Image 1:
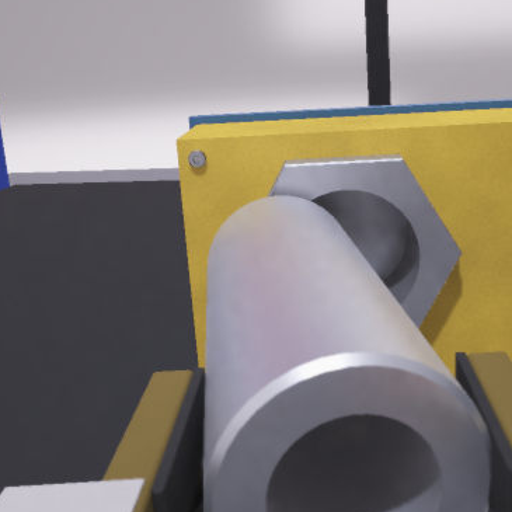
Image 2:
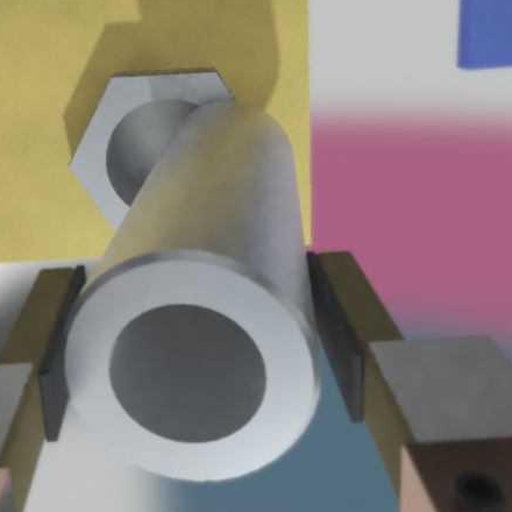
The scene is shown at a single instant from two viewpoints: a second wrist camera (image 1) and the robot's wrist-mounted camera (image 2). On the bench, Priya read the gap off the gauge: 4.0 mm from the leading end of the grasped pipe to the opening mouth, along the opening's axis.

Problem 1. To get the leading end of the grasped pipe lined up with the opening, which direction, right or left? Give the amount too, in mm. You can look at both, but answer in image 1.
18.5 mm right

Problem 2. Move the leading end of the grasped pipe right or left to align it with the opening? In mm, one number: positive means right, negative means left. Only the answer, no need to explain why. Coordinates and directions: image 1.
18.5

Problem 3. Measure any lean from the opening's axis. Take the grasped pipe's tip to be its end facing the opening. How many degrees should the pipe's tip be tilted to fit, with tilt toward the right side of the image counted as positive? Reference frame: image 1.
8°

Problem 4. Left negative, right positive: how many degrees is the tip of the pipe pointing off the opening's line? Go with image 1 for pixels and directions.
-8°

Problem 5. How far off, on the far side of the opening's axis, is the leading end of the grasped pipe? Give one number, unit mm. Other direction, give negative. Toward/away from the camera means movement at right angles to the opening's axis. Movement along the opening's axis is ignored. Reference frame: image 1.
0.3

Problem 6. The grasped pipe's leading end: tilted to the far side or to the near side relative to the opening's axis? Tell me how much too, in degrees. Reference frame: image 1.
1° to the far side

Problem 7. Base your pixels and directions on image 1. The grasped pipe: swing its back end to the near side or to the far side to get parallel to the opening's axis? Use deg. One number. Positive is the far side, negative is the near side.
1
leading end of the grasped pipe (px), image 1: (280, 266)
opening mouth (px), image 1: (348, 259)
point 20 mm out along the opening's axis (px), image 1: (352, 284)
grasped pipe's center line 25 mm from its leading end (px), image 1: (290, 297)
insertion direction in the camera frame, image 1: [-0.03, -0.22, 0.97]
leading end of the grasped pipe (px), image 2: (229, 163)
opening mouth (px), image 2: (169, 161)
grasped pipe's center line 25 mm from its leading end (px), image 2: (223, 191)
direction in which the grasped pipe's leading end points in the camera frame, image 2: [0.11, -0.24, 0.97]
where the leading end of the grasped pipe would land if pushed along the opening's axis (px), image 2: (228, 159)
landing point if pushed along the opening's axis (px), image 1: (281, 261)

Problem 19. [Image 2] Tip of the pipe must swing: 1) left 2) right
1

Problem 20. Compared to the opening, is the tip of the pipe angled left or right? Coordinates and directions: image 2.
Right.
